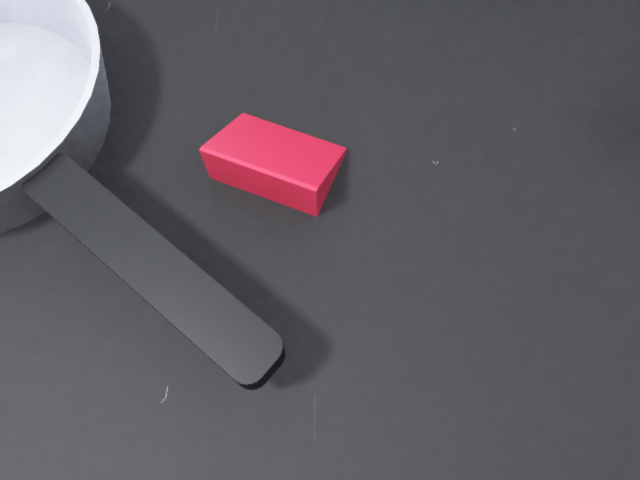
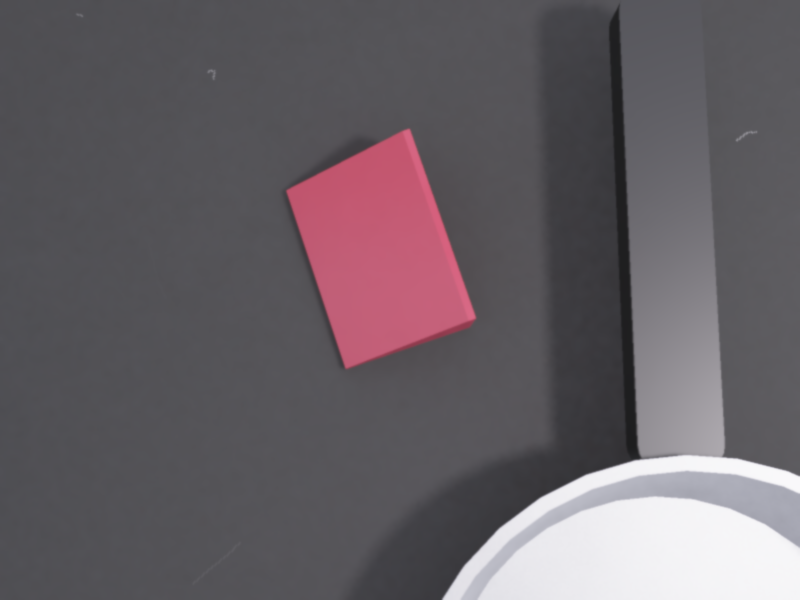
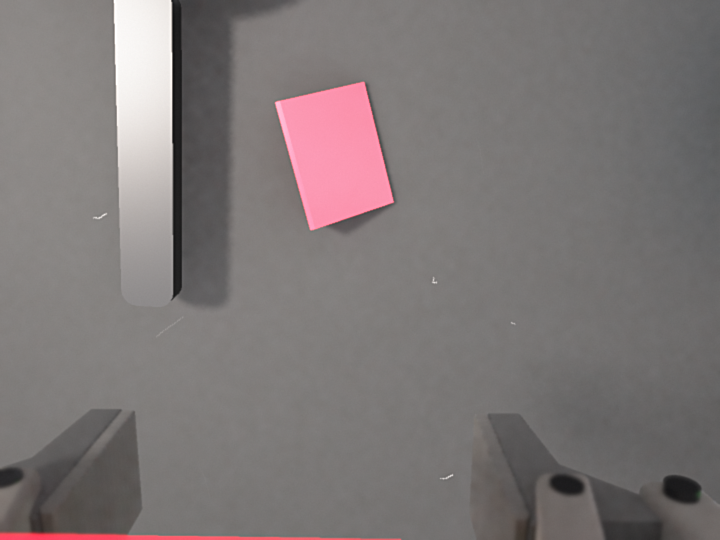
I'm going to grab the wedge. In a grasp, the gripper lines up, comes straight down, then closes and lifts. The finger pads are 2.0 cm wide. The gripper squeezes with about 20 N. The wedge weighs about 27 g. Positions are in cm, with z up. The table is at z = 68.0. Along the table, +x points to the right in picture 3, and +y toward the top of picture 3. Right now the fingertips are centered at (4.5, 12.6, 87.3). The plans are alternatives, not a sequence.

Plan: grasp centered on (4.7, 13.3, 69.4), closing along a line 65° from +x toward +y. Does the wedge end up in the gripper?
No.

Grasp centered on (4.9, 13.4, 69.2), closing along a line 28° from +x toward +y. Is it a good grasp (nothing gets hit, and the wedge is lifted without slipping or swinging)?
No
